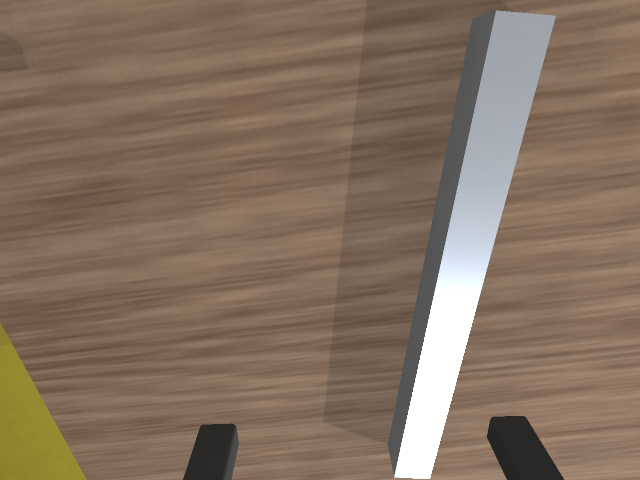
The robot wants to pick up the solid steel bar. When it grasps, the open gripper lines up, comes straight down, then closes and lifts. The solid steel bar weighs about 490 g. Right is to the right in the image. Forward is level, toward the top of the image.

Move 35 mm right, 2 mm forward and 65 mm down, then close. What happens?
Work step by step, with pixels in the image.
Open fingertips: (352, 294) and (509, 290)
Their height above the table: 7 mm
Way in: clear.
The fingers overlap it by 11 mm from their tips.
Width at the pads: 17 mm
Once gripped, the pads press on it about 5° from head-on.
Weight: about 490 g
Center of mass: (446, 293), 1 mm horizontally from the middle of where it's gripped
The pads can hold that.
Answer: It's held firmly, and lifts cleanly.

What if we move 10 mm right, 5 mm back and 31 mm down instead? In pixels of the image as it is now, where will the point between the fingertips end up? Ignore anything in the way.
(382, 363)

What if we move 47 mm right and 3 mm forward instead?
(543, 419)

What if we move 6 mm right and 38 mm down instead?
(366, 338)
